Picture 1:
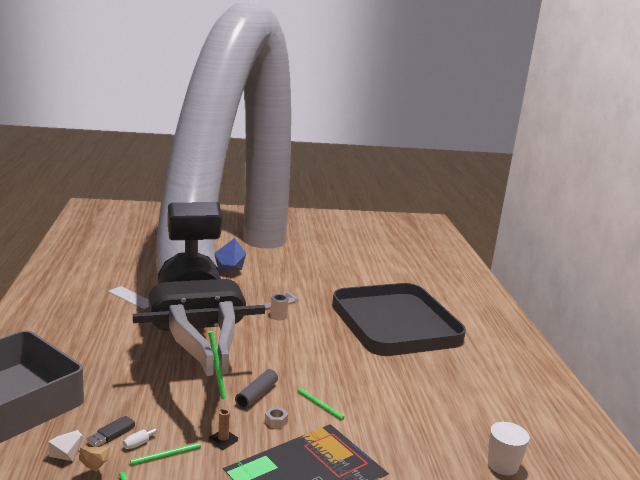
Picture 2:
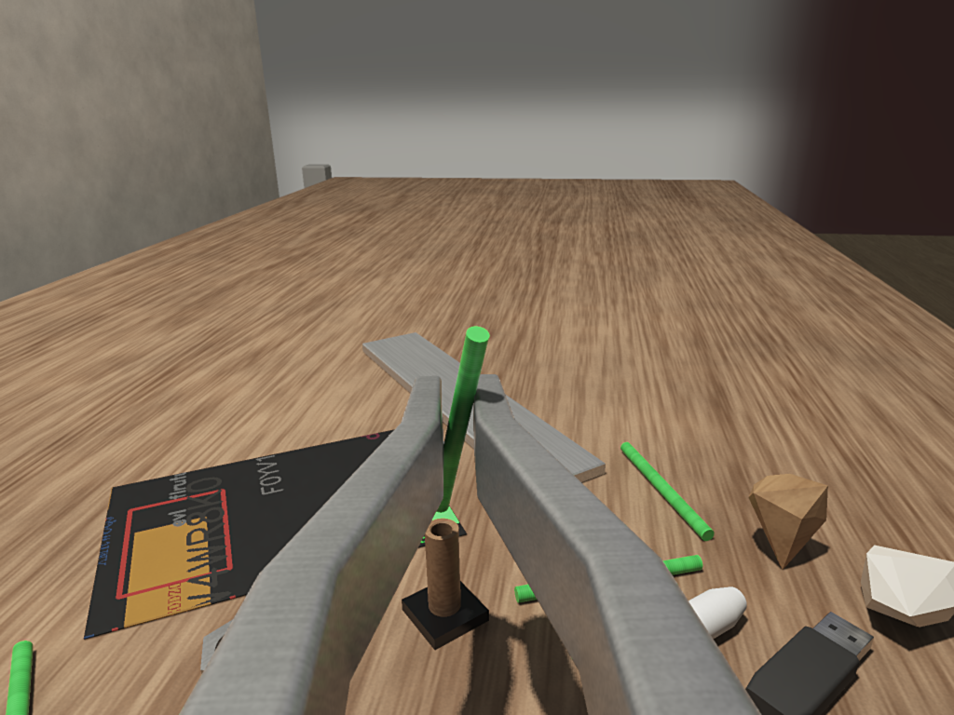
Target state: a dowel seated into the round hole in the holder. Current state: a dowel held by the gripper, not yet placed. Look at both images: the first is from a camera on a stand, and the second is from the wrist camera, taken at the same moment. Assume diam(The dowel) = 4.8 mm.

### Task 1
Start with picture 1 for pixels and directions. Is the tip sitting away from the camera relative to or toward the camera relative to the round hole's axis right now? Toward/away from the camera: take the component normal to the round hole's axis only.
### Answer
Away
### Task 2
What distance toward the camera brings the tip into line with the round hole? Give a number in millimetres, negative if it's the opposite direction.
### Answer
4
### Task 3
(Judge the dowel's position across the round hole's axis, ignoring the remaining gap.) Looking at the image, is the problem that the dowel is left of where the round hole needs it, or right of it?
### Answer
It's left of it.
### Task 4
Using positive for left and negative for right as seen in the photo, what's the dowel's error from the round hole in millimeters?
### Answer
+1 mm
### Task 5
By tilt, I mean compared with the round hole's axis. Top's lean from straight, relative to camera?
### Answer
18° away from the camera.
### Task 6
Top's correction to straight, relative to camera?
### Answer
18° toward the camera.
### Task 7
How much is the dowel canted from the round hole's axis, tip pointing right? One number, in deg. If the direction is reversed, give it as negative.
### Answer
13
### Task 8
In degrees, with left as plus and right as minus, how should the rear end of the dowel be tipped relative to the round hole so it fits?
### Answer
-13°
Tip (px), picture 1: (224,398)
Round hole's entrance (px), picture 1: (224,411)
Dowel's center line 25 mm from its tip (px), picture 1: (218,371)
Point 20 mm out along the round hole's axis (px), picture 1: (225,392)
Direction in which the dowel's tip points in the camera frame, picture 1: [0.18, 0.98, 0.08]
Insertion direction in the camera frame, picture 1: [-0.08, 0.93, 0.36]
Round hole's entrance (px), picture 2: (441,528)
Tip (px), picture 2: (440,505)
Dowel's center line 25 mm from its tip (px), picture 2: (453,446)
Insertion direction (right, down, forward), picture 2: [0.01, 0.92, 0.39]
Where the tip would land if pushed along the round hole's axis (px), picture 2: (441,538)
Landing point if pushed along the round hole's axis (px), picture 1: (223,408)
